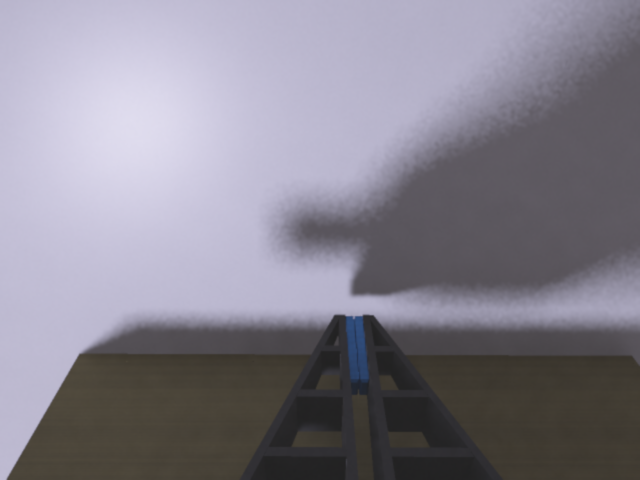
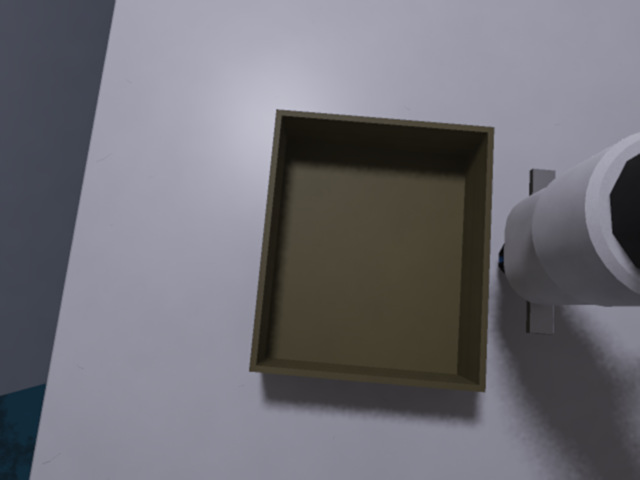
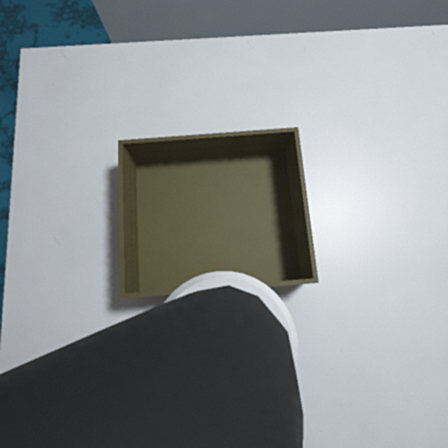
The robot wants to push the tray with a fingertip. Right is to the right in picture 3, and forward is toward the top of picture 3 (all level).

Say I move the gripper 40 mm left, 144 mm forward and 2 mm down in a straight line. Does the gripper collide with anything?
Yes
